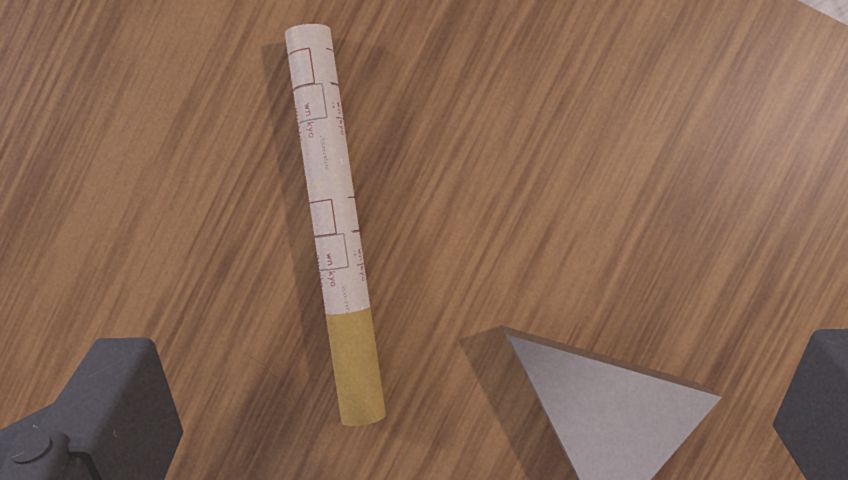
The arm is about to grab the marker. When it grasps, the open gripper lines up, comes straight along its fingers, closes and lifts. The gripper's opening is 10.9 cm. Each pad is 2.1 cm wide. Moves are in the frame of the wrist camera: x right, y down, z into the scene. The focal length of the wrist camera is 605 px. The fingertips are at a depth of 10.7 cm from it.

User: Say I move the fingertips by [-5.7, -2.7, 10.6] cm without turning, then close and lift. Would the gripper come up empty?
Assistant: No.
